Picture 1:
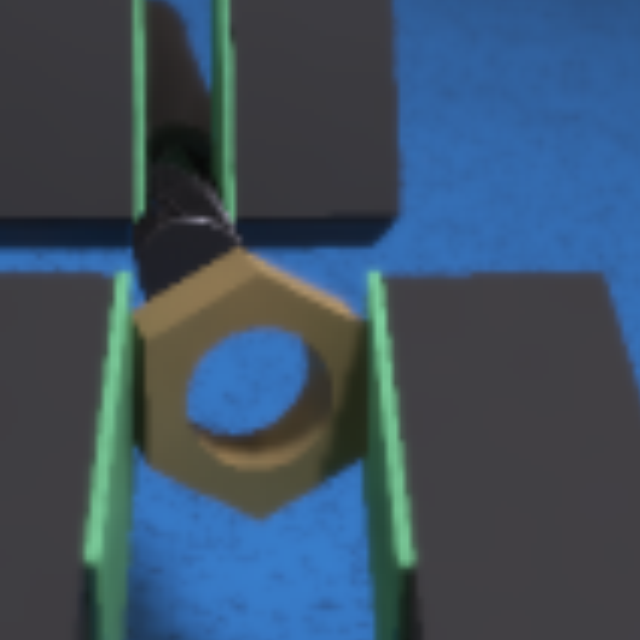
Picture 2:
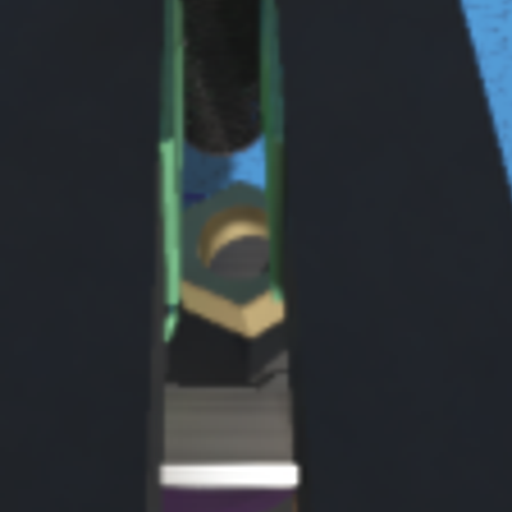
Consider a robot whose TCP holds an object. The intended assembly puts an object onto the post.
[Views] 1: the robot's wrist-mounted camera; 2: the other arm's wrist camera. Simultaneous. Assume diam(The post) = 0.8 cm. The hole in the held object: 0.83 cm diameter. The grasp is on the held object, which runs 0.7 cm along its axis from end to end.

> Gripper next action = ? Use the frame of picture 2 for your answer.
Swing the object's rear end 7° left, pivoting on its leading end. Move the object 1.6 mm left. Then slide it straight on.
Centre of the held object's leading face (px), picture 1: (237, 367)
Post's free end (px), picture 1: (191, 270)
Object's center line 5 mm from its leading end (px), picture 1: (254, 390)
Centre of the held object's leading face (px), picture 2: (240, 242)
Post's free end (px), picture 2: (221, 119)
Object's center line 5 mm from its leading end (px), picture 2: (246, 263)
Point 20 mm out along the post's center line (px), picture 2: (223, 224)
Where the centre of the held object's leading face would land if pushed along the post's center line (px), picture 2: (240, 117)
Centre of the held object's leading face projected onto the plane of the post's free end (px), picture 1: (213, 272)
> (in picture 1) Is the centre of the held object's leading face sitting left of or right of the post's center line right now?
Right
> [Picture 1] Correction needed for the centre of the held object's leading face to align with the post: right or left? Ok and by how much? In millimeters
Left, 1.6 mm
